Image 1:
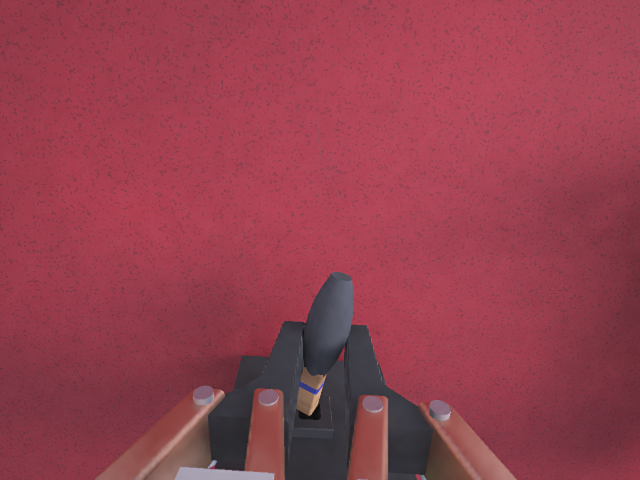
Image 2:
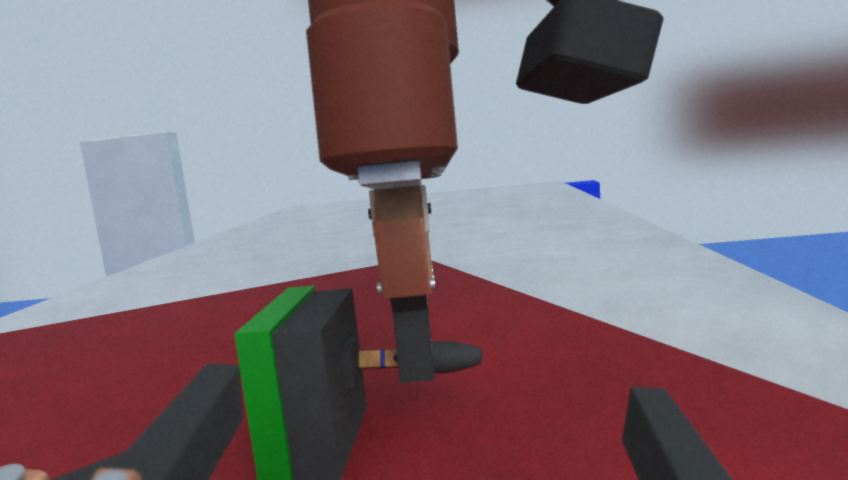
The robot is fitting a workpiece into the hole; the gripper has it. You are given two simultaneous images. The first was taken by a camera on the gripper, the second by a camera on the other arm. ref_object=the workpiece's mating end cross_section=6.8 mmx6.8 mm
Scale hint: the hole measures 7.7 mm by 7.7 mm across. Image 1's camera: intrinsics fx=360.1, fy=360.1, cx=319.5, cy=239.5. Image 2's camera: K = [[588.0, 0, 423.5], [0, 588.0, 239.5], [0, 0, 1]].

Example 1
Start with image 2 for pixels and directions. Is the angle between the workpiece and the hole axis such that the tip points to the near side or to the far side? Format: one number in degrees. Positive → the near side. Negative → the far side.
-7
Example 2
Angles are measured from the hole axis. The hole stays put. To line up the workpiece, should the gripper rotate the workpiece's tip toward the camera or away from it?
Rotate the tip 7° toward the camera.
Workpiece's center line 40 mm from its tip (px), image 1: (333, 304)
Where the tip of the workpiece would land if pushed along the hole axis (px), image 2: (356, 360)
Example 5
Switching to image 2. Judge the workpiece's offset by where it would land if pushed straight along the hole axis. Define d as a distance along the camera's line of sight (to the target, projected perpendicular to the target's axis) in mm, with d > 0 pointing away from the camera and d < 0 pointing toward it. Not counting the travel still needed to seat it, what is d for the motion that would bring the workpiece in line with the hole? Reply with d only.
-1.5
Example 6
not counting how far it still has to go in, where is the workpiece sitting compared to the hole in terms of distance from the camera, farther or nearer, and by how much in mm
farther, 1.5 mm
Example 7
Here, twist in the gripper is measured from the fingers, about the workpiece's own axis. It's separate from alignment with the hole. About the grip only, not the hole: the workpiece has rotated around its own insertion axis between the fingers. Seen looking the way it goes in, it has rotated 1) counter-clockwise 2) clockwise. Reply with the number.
2
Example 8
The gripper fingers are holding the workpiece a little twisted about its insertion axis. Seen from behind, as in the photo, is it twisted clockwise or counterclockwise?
Clockwise
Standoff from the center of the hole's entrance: 2.2 mm
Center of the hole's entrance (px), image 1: (309, 410)
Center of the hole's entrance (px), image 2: (355, 361)
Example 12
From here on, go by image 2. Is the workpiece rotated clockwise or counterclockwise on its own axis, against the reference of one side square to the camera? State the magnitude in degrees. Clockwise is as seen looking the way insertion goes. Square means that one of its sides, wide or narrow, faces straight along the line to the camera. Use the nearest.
Can't tell exactly from this view: somewhere between 24° clockwise and 4° counterclockwise. I'd look again from closer, or from another side.
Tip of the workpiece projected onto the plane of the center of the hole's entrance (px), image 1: (304, 410)
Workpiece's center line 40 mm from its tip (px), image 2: (457, 356)
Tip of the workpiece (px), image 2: (361, 359)
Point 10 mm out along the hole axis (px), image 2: (379, 360)
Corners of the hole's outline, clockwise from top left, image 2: (356, 349), (358, 367), (355, 374), (352, 356)
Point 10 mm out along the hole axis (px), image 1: (312, 387)
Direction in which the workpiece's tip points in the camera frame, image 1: [-0.23, 0.92, 0.31]
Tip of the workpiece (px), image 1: (305, 405)
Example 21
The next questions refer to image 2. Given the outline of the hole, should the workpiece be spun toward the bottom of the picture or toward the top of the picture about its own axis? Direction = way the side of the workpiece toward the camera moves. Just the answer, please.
Down
